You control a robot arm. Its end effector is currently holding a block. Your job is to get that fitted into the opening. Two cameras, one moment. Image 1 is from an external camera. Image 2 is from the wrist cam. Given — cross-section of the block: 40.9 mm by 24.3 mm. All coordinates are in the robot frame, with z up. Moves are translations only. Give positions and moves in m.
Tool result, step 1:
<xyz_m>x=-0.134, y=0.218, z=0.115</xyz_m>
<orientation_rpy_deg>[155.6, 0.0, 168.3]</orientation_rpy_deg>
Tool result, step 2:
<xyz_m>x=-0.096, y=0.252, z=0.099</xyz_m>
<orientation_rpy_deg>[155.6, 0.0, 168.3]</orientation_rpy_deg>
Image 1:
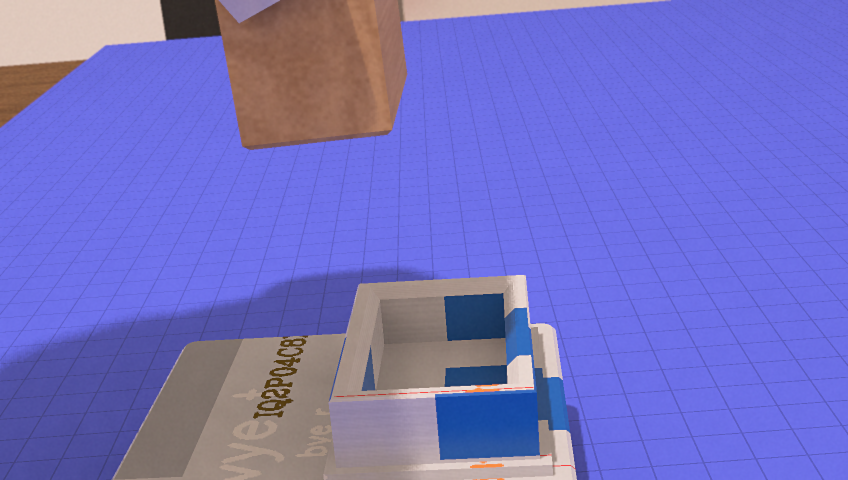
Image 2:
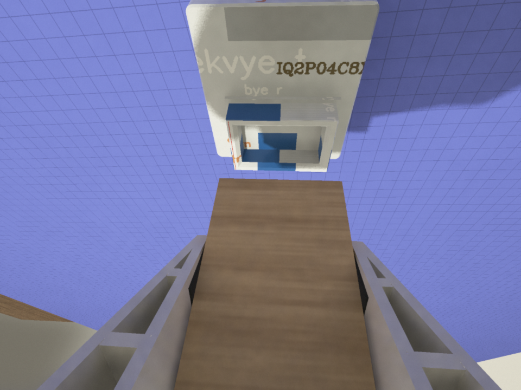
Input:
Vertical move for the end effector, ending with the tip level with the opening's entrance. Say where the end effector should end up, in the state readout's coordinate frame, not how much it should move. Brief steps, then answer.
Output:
Now at x=-0.096, y=0.252, z=0.099
Move by x=0.000, y=0.000, z=-0.043
x: -0.096 + 0.000 = -0.096
y: 0.252 + 0.000 = 0.252
z: 0.099 - 0.043 = 0.056
Answer: x=-0.096, y=0.252, z=0.056
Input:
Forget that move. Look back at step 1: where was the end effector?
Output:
x=-0.134, y=0.218, z=0.115
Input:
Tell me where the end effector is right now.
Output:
x=-0.096, y=0.252, z=0.099
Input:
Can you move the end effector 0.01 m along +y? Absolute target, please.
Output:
x=-0.096, y=0.262, z=0.099
